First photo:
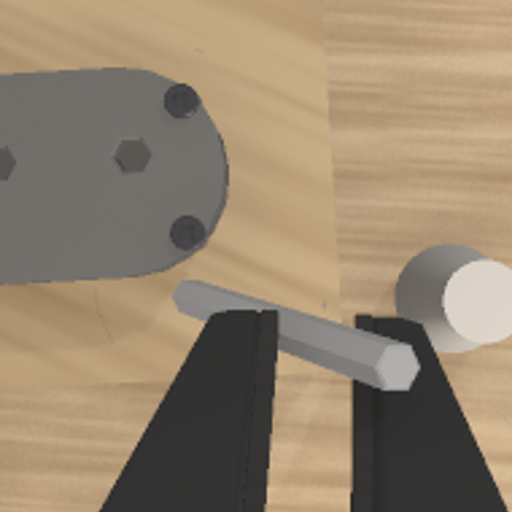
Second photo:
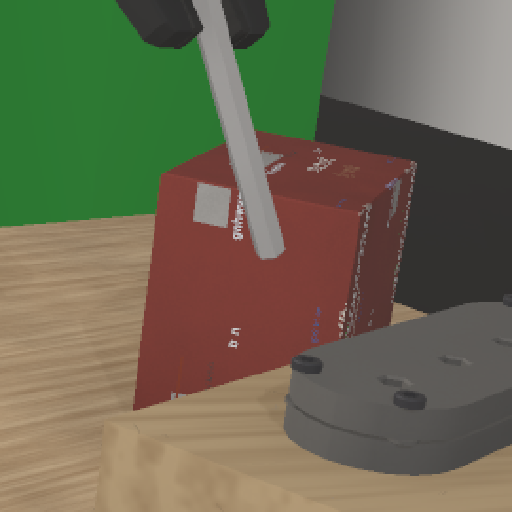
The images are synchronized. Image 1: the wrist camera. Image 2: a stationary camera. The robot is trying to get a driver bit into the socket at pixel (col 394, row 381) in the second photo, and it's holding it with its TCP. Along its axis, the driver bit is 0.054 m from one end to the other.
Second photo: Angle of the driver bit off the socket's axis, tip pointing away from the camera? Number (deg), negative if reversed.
18
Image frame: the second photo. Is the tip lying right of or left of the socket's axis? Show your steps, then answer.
Tip at [271, 252], socket at [394, 381]
Gap along the axis ≈ 16.0 mm
Pushed straight in, it lands at [256, 353]
Its miss has a component of 141.2 px left
Scale that way ≈ 6.57 px/mm
Offset = 141.2 / 6.57 = 21.5 mm
=> left
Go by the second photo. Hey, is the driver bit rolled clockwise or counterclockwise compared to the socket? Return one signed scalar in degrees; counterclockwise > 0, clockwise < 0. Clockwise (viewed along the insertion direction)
-6
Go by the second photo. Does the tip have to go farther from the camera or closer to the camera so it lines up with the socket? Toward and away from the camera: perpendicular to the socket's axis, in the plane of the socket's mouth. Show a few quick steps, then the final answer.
Tip at [271, 252], socket at [394, 381]
Gap along the axis ≈ 16.0 mm
Pushed straight in, it lands at [256, 353]
Its miss has a component of 5.5 px farther from the camera
Scale that way ≈ 1.93 px/mm
Offset = 5.5 / 1.93 = 2.8 mm
=> closer
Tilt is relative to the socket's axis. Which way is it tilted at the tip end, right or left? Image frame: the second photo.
right
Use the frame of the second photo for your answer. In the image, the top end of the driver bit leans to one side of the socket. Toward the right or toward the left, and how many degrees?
Toward the left, 19°
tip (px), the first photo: [188, 296]
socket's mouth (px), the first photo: [130, 154]
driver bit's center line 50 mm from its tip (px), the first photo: [376, 360]
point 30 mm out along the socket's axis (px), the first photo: [94, 129]
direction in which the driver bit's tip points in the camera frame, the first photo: [-0.40, -0.01, 0.92]
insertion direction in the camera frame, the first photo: [0.04, 0.11, 0.99]
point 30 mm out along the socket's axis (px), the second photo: [428, 188]
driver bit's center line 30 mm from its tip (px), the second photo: [222, 69]
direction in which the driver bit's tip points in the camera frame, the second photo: [0.17, 0.79, 0.58]
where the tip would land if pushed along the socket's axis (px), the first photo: [199, 295]
